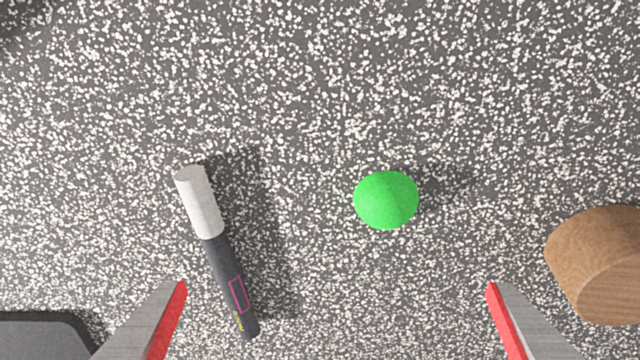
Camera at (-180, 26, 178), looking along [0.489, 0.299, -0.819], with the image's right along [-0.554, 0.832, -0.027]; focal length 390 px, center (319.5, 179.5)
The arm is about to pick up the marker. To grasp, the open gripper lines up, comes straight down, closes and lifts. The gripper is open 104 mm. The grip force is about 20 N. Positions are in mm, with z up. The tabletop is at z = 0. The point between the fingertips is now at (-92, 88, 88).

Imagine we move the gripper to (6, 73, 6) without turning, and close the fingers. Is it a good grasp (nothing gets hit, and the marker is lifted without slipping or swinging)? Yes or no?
Yes

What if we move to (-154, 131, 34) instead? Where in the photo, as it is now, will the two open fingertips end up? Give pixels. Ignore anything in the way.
(378, 142) and (632, 140)

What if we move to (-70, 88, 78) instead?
(173, 295) and (435, 297)

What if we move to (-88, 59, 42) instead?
(151, 180) and (394, 179)

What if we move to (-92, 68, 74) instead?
(146, 233) and (433, 234)

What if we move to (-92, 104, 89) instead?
(226, 304) and (517, 306)

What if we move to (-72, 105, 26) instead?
(239, 224) and (441, 224)

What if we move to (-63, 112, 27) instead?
(241, 242) and (437, 242)

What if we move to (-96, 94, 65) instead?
(221, 238) and (485, 239)
